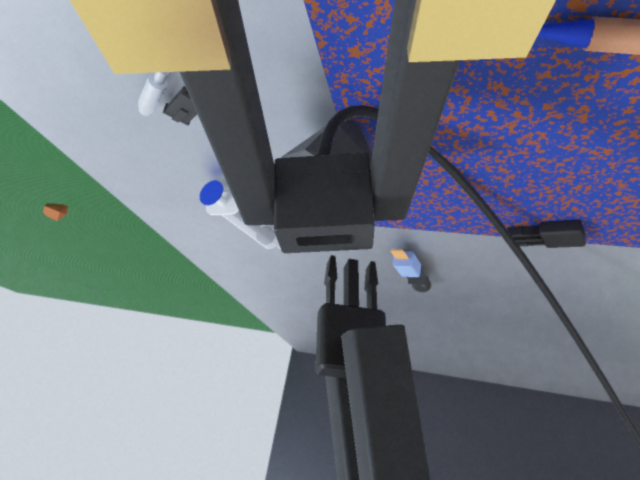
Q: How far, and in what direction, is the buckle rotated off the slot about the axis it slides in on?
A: 17.2 degrees clockwise

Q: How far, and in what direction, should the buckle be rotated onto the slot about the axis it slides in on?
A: 17.2 degrees counterclockwise

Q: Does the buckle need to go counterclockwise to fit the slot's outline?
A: Yes

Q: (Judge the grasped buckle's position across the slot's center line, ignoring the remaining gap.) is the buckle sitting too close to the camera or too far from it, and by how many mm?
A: too far from the camera, 13.5 mm

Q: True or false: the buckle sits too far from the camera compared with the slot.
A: True

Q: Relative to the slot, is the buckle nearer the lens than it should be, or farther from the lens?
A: Farther

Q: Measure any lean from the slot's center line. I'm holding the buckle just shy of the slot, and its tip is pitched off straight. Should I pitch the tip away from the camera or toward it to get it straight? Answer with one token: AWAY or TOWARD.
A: TOWARD

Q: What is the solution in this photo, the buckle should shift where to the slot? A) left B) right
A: A

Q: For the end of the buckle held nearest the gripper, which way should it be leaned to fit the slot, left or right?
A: right

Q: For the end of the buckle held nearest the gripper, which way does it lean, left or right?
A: left
